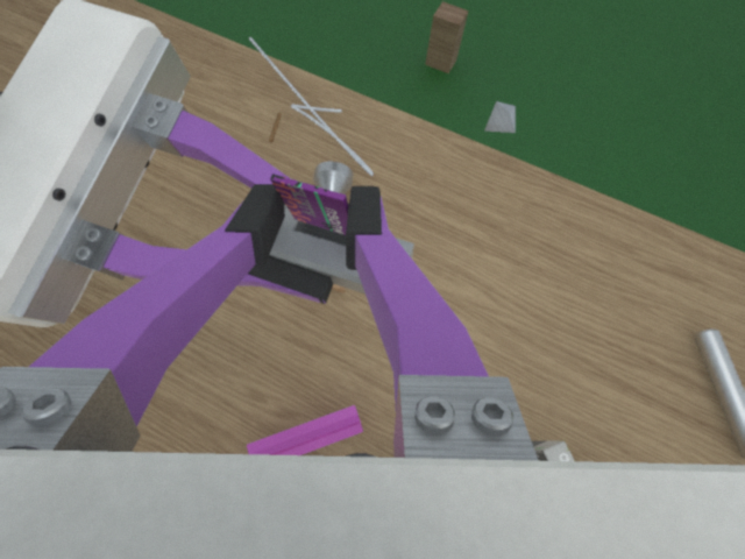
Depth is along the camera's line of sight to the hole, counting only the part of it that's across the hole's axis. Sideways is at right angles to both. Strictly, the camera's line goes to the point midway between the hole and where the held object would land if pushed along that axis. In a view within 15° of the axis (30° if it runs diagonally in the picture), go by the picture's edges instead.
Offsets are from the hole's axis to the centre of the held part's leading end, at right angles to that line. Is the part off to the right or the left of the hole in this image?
The right
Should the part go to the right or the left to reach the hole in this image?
The left
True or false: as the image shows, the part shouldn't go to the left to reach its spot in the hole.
False
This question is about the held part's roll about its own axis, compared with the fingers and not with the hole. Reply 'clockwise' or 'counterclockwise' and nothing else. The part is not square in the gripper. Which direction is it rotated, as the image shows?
clockwise
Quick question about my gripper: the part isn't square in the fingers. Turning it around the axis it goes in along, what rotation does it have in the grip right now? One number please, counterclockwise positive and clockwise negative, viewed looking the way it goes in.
-18°
